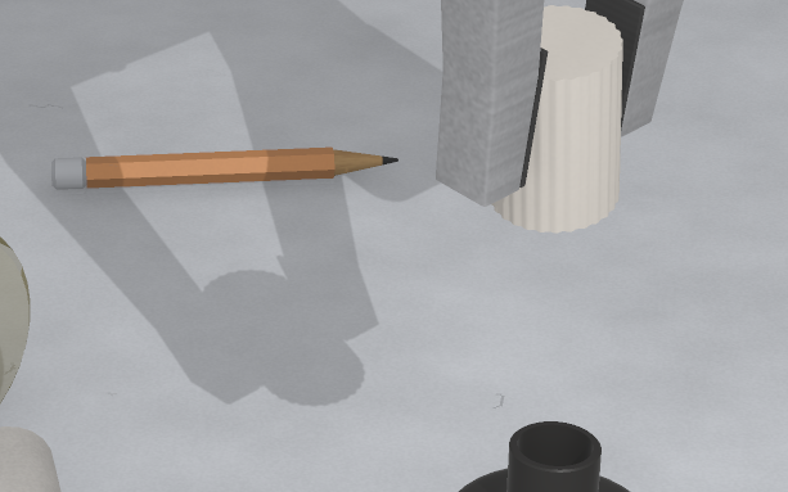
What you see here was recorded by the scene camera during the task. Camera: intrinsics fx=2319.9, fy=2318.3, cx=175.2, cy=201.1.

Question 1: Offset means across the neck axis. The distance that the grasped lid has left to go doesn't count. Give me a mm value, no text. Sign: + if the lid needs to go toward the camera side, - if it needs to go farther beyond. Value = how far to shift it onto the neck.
1.8
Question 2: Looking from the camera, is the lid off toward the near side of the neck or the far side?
Far side
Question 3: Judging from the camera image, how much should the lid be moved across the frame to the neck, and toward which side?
2.6 mm toward the right
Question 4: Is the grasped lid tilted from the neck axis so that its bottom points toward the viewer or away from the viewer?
away
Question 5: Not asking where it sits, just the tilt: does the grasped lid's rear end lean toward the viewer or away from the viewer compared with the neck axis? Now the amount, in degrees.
10.3° toward
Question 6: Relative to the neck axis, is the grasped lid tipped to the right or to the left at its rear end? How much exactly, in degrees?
2.5° left
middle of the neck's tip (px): (555, 445)
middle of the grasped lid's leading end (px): (553, 192)
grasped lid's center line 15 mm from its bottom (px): (553, 111)
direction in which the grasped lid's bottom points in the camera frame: [0.10, 0.79, 0.60]
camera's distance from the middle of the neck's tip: 37.3 cm
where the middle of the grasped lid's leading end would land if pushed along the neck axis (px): (539, 437)
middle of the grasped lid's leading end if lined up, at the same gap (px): (570, 199)
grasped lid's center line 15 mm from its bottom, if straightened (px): (558, 102)
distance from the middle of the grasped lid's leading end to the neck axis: 0.0032 m
